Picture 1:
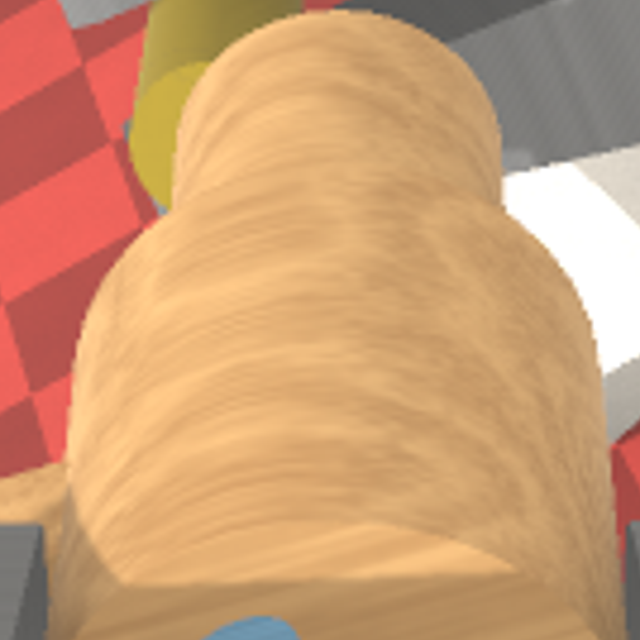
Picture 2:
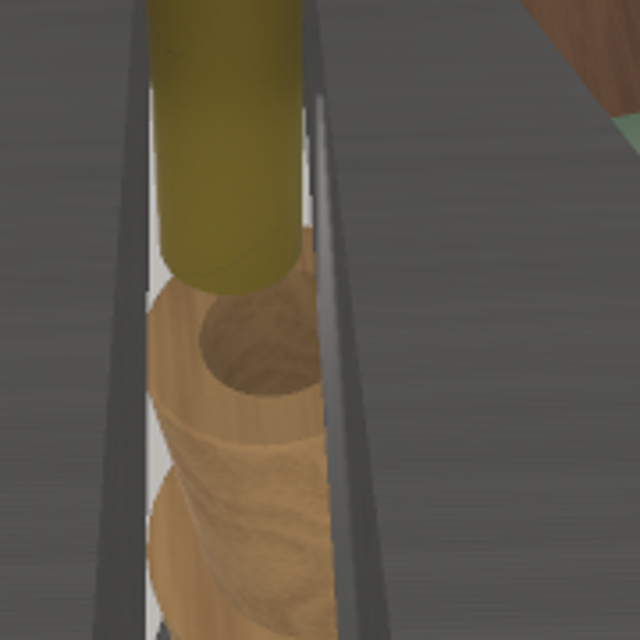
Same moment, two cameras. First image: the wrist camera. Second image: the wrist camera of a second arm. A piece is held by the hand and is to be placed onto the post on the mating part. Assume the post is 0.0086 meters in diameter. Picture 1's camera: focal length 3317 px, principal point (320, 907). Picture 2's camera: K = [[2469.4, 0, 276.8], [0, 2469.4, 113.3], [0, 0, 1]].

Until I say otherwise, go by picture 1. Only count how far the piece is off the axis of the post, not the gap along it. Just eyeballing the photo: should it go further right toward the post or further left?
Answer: It should go further left.
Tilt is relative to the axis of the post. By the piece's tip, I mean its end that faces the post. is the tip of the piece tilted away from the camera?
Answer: no
